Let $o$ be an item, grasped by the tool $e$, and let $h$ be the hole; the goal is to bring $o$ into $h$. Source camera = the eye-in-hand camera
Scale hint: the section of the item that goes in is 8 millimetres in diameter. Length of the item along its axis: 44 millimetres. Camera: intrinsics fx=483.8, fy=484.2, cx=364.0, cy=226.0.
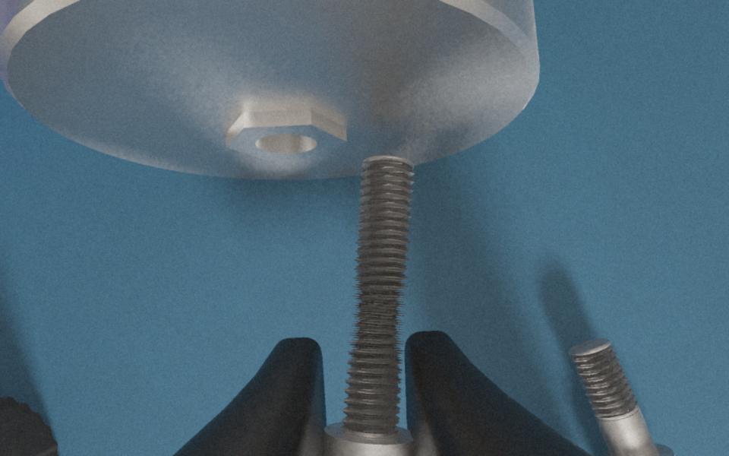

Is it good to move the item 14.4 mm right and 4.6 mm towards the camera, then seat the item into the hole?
Not yet. That move goes the wrong way. Tilt the item's back end 7° right, pivoting on its tip. Shift the item 14.4 mm left and 4.6 mm towards the camera. Then push it straight in.
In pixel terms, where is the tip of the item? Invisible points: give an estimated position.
(388, 163)
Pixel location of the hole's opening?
(286, 144)
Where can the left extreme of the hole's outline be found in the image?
(255, 145)
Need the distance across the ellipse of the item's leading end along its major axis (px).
52
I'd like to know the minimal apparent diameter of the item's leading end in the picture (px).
16
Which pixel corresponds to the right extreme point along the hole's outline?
(317, 143)
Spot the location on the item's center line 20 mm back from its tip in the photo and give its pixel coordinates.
(379, 299)
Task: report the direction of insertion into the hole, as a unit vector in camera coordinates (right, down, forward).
[-0.05, -0.99, 0.14]
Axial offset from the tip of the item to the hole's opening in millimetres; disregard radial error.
2.0 mm
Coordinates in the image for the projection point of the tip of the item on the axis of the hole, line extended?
(286, 158)
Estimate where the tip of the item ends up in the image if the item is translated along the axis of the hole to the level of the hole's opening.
(387, 150)
